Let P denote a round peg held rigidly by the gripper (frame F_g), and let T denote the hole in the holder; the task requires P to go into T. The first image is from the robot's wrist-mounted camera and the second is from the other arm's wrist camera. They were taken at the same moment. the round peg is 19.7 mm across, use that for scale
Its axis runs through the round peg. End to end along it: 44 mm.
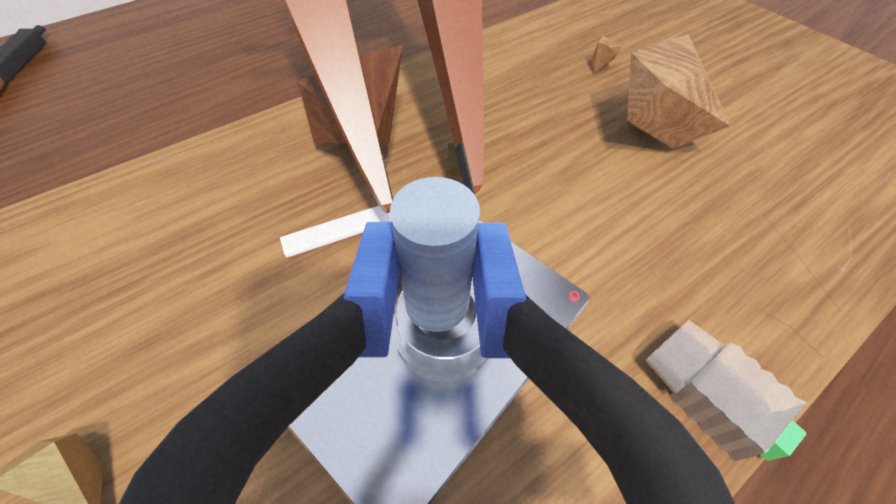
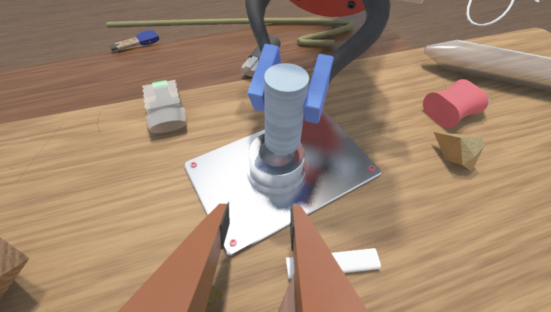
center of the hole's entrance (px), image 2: (276, 151)
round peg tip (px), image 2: (282, 140)
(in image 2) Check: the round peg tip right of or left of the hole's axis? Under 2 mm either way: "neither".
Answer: right
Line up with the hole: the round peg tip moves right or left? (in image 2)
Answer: left
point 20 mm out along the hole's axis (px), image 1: (445, 279)
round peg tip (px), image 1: (437, 301)
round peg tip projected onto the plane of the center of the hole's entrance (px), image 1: (437, 315)
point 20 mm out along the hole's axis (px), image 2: (277, 128)
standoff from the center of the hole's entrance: 9.3 mm
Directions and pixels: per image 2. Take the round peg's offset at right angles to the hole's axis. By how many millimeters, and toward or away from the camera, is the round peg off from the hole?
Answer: 1.0 mm away from the camera.
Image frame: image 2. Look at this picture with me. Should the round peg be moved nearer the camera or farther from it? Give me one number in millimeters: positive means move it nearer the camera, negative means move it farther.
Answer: +1.0 mm
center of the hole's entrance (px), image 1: (445, 310)
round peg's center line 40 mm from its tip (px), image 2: (286, 83)
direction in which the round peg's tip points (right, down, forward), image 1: [-0.01, 0.57, 0.82]
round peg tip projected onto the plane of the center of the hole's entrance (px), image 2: (281, 150)
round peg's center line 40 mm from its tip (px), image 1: (435, 219)
